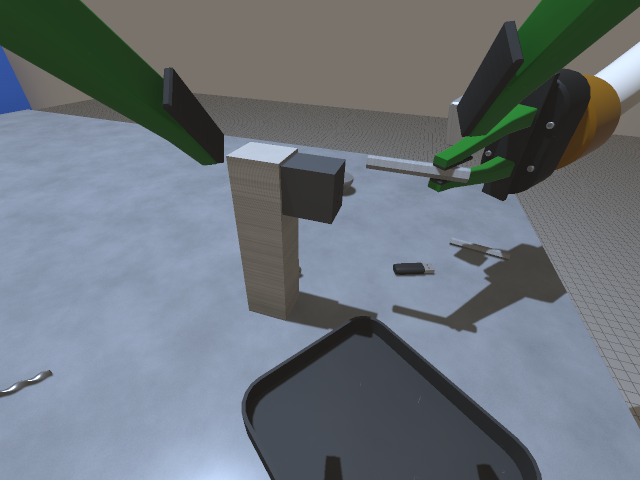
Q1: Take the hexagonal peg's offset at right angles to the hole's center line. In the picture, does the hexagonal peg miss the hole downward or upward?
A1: It misses upward in the picture.

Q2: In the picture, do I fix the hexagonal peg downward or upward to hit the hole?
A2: Fix it downward in the picture.

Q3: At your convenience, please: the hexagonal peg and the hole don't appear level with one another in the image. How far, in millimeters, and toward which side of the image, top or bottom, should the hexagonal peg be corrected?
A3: Toward the bottom, 27.6 mm

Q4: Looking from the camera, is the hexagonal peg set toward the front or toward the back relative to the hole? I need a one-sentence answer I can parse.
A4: It is set toward the back.

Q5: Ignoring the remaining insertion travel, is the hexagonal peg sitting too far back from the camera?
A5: Yes.

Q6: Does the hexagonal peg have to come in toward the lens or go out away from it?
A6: in
